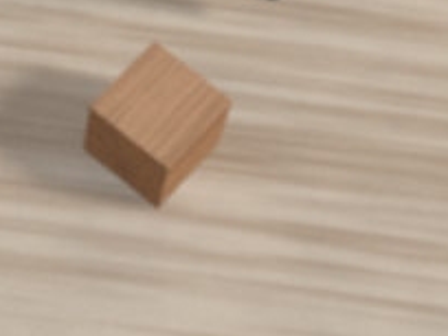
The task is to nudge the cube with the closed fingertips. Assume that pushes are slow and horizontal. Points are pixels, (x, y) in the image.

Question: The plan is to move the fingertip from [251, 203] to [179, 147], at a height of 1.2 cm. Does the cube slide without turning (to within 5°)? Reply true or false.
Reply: true
